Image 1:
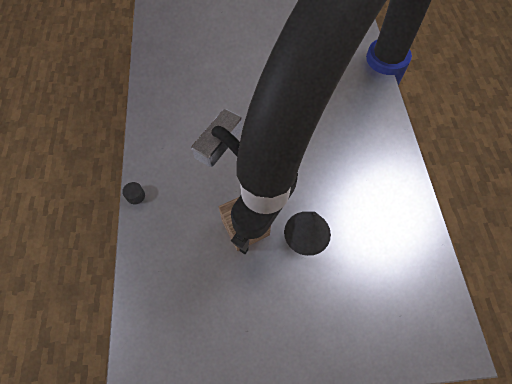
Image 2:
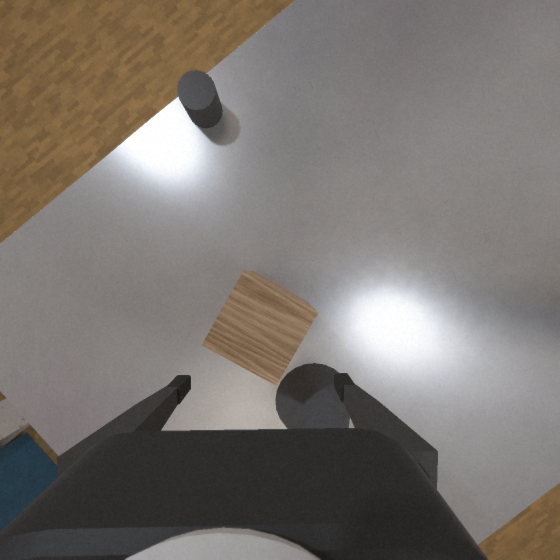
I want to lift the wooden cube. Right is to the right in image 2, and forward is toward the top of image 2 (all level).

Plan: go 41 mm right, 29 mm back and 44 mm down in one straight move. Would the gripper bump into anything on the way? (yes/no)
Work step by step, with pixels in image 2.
Path of the gripper's tip: (262, 381) to (312, 386)
Height above the table: 69 mm to 25 mm
Nothing is in the way.
Answer: no
